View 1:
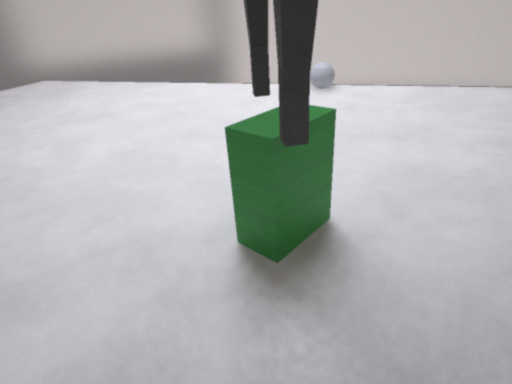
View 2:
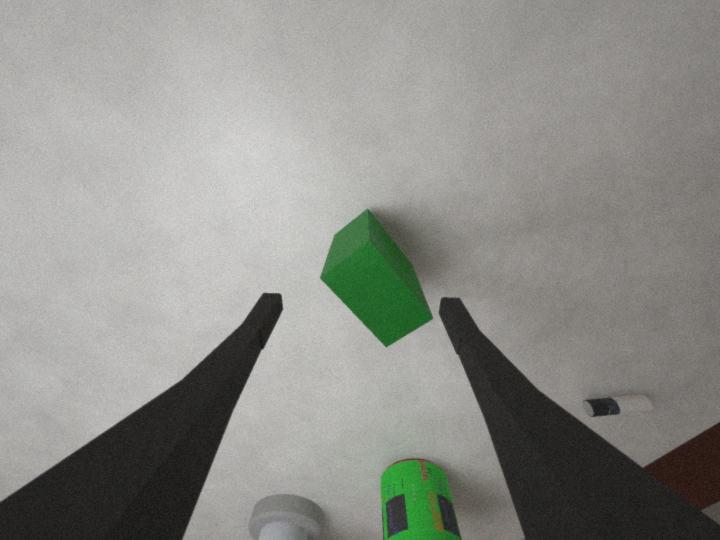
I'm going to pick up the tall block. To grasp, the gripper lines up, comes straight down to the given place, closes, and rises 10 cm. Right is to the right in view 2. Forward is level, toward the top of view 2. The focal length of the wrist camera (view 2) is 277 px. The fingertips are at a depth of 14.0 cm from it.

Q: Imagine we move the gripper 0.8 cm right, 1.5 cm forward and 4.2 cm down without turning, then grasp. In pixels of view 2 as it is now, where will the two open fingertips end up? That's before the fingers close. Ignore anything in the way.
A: (310, 245) and (438, 248)

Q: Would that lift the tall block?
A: Yes.

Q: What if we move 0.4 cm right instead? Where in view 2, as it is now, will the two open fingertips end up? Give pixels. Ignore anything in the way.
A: (290, 301) and (446, 305)

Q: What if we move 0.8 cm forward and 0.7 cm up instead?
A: (276, 295) and (445, 299)

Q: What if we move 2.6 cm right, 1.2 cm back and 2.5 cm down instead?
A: (339, 298) and (470, 301)

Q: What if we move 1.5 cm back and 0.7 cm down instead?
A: (289, 318) and (432, 321)

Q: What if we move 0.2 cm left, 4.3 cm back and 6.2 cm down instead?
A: (308, 308) and (410, 310)

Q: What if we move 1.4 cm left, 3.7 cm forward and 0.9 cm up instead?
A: (235, 235) and (422, 239)

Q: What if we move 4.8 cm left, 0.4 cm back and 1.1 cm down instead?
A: (202, 296) and (346, 300)

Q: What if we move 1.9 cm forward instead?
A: (278, 268) and (443, 272)
